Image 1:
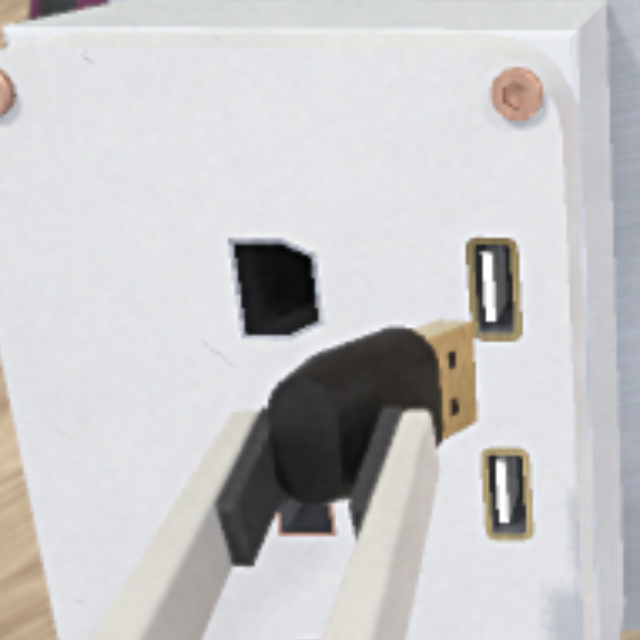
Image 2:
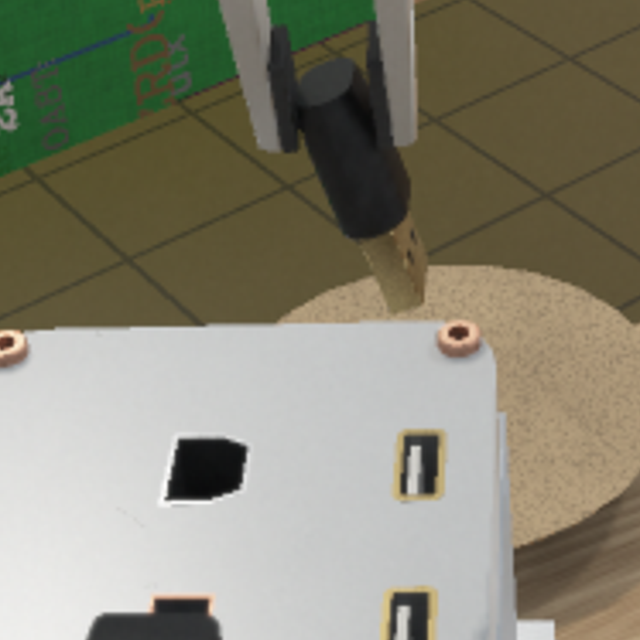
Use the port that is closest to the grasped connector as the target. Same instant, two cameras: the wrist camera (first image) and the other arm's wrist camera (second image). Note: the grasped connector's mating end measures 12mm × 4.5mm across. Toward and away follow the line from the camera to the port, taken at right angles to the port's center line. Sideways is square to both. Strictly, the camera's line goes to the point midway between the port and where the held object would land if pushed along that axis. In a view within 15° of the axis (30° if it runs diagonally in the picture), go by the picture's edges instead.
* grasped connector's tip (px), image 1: (458, 371)
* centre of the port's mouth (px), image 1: (494, 289)
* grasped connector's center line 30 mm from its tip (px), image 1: (312, 437)
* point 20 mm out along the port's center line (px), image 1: (469, 334)
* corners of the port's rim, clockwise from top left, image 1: (473, 244), (510, 244), (515, 333), (479, 333)
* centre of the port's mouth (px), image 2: (419, 464)
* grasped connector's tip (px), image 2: (410, 287)
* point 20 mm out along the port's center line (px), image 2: (411, 350)
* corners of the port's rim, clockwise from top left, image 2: (404, 434), (439, 433), (436, 495), (399, 496)
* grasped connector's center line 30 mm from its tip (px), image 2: (328, 91)
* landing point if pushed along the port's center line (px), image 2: (424, 468)
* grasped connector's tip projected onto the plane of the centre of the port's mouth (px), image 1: (499, 296)

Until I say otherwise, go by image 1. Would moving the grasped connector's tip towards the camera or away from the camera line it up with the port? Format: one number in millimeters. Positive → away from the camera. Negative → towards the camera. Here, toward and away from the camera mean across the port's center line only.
-0.4

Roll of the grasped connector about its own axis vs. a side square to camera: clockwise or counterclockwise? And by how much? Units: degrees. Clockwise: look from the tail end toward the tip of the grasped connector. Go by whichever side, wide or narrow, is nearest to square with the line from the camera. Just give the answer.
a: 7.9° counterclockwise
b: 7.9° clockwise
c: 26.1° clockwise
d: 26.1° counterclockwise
c

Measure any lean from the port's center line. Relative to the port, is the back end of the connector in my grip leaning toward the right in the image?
No

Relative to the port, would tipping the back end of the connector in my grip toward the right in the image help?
Yes
